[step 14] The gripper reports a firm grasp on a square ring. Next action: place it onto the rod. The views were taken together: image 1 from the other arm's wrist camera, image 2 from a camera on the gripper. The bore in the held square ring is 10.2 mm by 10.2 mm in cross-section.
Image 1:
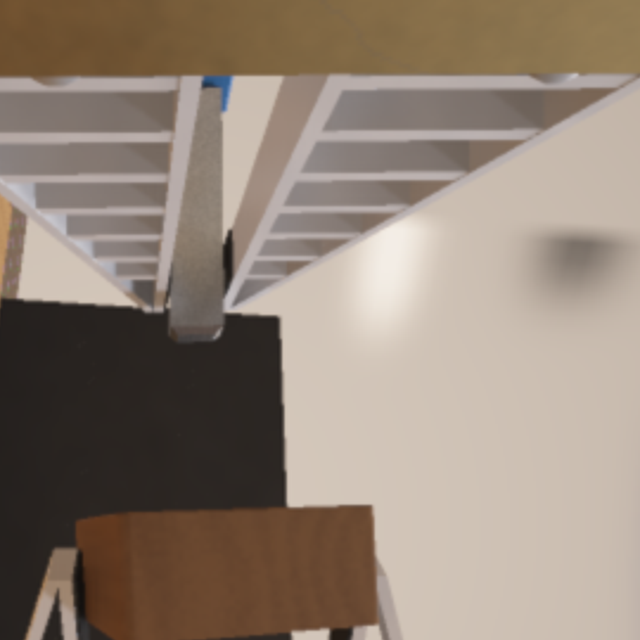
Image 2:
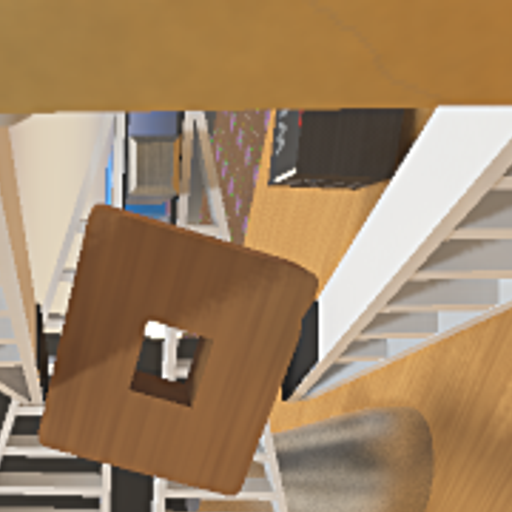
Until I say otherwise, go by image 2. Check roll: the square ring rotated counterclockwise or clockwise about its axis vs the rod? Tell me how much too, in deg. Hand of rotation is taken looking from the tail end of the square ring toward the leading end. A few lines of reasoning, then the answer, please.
Across its leading end, its midline runs from (65, 316) to (261, 372)
Matched to the rod, that would run from (62, 346) to (268, 344)
So it's rolled about 15° clockwise
So: clockwise, 15 deg
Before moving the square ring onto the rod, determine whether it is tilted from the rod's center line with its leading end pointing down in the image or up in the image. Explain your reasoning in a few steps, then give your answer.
Leading end at (165, 345)
10 mm back along its center line: (168, 357)
If it were straight, that would be at (170, 352)
The difference has a component of 5.9 px down in the image
At about 6.86 px/mm, that's 5.9 / 6.86 = 0.9 mm
Its tail end leans asin(0.9 / 10) = 5° that way, so its leading end points up in the image
So: up
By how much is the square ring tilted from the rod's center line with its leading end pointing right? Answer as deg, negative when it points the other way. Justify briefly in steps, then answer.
Leading end at (165, 345)
10 mm back along its center line: (168, 357)
If it were straight, that would be at (170, 352)
The difference has a component of 1.6 px left
At about 6.4 px/mm, that's 1.6 / 6.4 = 0.2 mm
Its tail end leans asin(0.2 / 10) = 1° that way, so its leading end points right
So: 1
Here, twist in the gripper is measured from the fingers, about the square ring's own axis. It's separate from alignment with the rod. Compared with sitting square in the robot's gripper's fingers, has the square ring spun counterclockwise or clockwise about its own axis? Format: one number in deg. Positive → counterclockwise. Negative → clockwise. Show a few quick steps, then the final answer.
Across its leading end, its midline runs from (65, 316) to (261, 372)
Square in the fingers, that would run from (62, 345) to (268, 344)
So it's rolled about 15° clockwise
So: -15
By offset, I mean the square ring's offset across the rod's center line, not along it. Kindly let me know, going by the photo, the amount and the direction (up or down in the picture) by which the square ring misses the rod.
Down, 27.7 mm
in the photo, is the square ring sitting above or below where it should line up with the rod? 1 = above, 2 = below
2
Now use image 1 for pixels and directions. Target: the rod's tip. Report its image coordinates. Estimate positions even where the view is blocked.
(195, 338)
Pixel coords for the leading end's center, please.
(207, 513)
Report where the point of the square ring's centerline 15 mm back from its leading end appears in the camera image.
(211, 616)
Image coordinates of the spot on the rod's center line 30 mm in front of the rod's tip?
(197, 501)
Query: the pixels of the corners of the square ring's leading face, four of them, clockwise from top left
(74, 520), (117, 512), (378, 504), (266, 513)
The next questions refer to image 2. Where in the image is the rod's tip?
(154, 164)
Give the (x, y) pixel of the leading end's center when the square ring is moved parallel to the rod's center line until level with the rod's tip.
(152, 328)
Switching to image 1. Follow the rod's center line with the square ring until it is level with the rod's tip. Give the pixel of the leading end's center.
(205, 299)
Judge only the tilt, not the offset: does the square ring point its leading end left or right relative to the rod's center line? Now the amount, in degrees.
left, 2 deg
